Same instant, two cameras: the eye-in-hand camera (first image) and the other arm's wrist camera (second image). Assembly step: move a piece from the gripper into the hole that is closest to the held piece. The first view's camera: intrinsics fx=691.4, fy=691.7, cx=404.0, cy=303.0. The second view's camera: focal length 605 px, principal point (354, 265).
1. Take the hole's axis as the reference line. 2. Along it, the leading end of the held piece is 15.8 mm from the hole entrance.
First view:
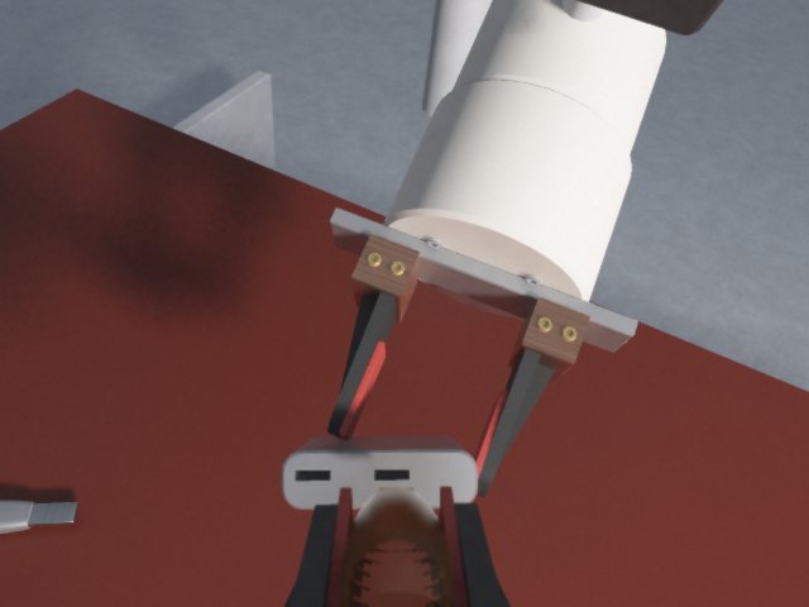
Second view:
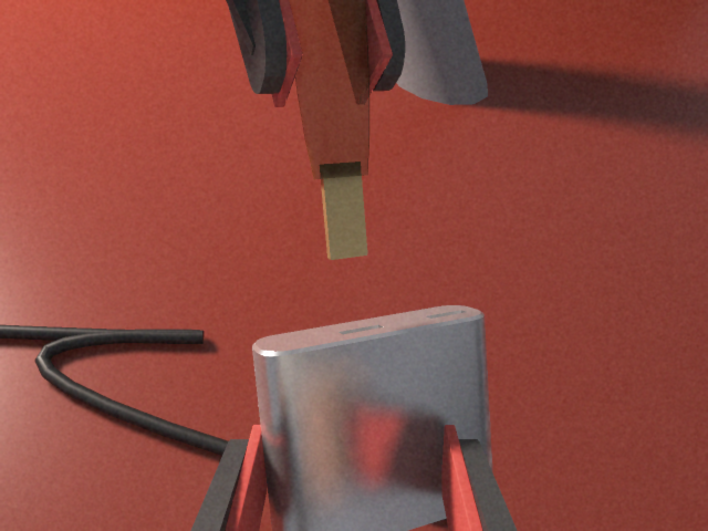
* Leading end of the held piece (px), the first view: (396, 490)
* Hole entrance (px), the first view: (392, 475)
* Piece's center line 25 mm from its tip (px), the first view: (396, 509)
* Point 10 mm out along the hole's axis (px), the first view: (391, 480)
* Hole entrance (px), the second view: (361, 329)
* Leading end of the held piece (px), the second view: (347, 257)
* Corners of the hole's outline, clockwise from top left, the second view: (338, 331), (378, 324), (383, 327), (342, 334)
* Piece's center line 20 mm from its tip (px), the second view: (340, 163)
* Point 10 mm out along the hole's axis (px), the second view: (357, 284)
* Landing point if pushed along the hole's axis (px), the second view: (353, 328)
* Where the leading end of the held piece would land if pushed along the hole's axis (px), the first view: (396, 480)
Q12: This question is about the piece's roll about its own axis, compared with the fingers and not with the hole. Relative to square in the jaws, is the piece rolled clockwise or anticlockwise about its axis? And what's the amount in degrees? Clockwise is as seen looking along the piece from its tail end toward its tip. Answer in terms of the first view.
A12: 0°
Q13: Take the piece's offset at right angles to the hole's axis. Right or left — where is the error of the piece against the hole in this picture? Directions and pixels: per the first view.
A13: Right
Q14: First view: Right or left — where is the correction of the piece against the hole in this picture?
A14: Left
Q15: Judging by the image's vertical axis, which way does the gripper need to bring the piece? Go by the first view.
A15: Up
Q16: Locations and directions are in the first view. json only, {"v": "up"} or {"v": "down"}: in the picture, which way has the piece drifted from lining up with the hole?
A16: {"v": "down"}
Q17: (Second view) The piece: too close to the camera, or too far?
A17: Too far
